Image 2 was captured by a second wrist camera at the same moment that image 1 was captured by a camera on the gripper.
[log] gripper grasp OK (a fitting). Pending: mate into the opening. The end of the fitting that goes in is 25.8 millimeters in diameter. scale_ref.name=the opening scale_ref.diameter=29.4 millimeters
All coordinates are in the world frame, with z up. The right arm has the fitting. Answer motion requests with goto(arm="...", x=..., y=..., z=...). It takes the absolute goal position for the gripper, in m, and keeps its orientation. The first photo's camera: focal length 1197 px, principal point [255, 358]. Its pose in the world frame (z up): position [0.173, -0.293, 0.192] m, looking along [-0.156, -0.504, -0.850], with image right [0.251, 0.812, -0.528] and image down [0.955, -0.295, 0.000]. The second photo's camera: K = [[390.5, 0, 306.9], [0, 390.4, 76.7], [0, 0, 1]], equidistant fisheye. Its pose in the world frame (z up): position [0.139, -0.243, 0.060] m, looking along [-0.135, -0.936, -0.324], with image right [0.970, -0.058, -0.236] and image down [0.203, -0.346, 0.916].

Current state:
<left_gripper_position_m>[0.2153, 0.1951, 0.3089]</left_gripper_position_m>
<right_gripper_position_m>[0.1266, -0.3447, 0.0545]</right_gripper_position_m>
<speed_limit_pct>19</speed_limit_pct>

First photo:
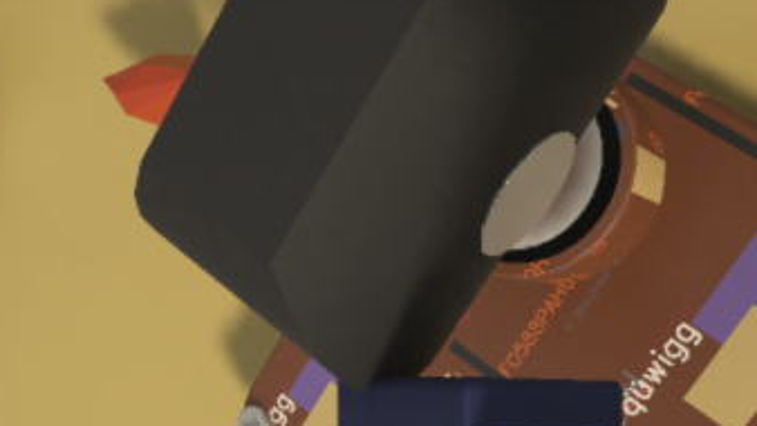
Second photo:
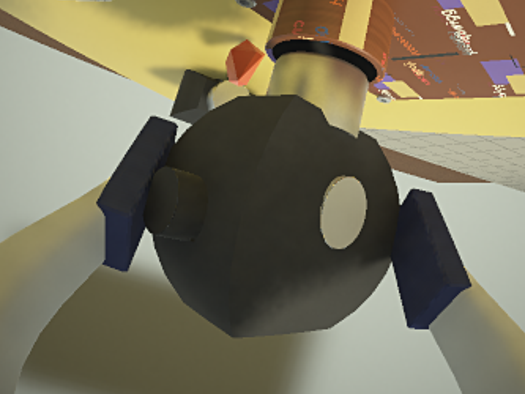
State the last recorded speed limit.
19%
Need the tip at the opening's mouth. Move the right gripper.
goto(arm="right", x=0.1266, y=-0.3447, z=0.0524)
